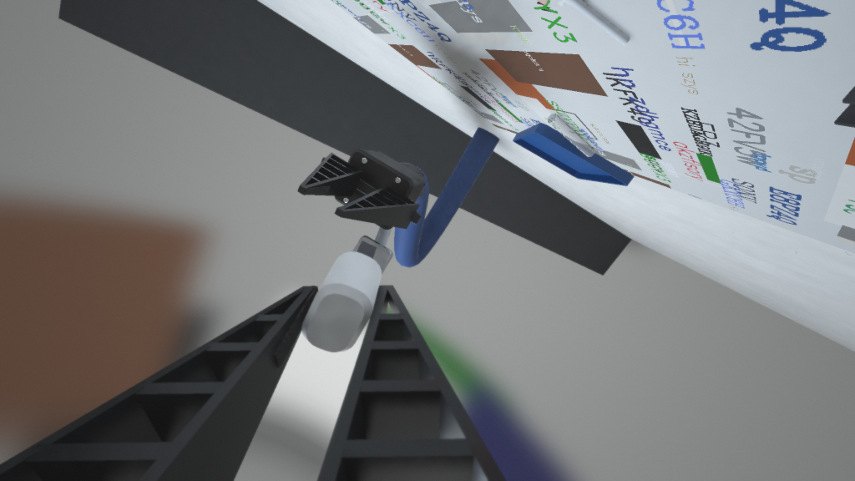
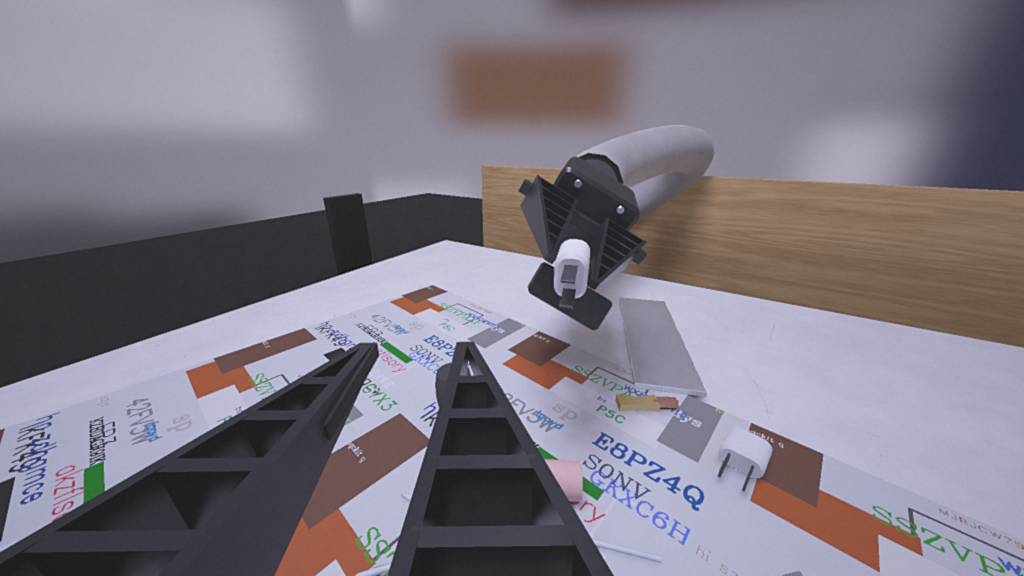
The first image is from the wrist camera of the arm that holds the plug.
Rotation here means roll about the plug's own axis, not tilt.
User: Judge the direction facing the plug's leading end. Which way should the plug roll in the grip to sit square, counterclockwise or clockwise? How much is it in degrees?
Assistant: clockwise, 28.9 degrees
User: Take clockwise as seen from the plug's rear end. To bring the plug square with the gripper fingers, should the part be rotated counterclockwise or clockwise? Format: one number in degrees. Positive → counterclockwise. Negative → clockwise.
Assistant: 28.9
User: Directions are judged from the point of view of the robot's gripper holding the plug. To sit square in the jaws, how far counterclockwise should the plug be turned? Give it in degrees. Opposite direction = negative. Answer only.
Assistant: 28.9
